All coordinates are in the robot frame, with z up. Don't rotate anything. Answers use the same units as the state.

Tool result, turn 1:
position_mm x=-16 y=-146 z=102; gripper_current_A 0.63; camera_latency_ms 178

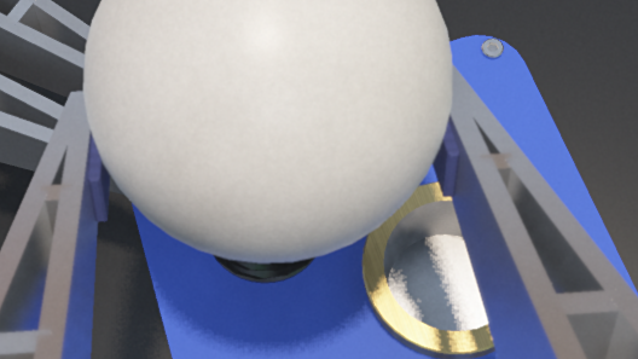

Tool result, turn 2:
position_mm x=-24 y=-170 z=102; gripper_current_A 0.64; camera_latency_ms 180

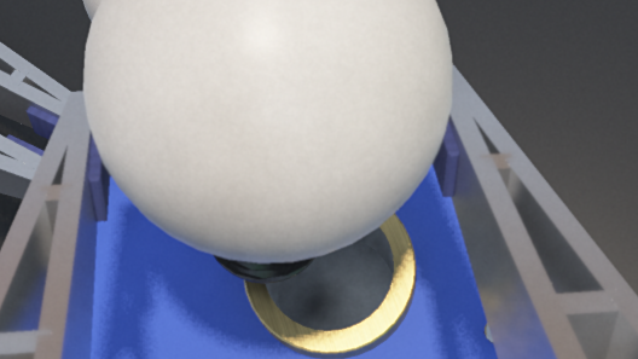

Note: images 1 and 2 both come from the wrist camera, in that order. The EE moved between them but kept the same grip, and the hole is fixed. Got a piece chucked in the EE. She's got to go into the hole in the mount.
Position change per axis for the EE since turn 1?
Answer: x=-8 y=-24 z=0
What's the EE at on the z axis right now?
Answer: 102 mm
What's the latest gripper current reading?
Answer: 0.64 A
